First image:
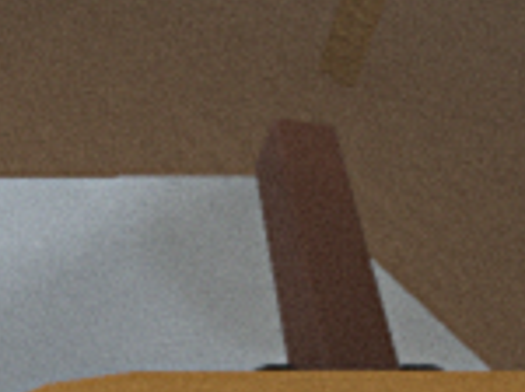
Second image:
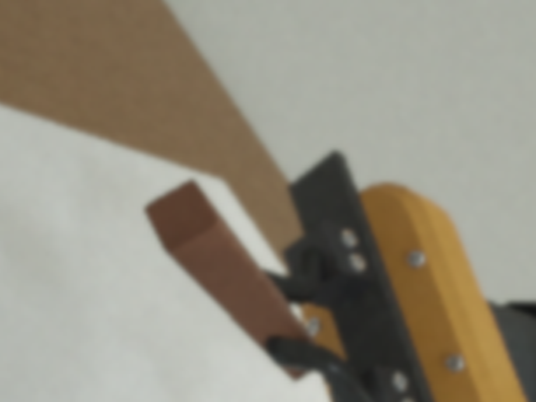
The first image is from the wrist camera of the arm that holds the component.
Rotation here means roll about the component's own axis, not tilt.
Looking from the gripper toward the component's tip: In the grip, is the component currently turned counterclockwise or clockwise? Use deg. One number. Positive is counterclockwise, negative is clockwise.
-9
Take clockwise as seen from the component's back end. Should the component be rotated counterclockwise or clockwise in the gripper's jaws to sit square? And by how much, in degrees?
9 degrees counterclockwise
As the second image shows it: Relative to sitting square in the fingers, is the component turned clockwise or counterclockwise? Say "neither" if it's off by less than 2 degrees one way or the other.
counterclockwise
